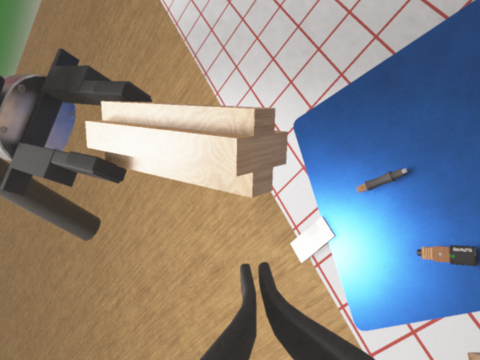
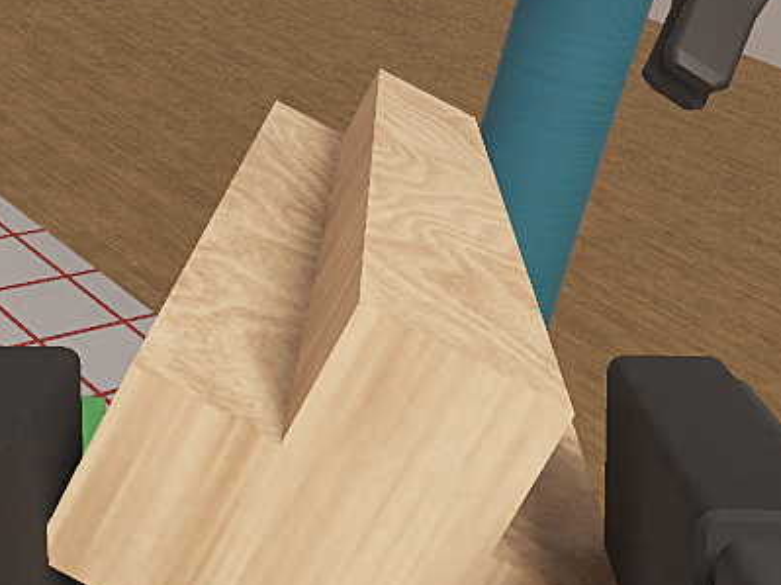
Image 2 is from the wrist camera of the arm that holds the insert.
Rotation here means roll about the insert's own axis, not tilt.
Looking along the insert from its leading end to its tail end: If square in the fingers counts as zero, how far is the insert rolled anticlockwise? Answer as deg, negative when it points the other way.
28
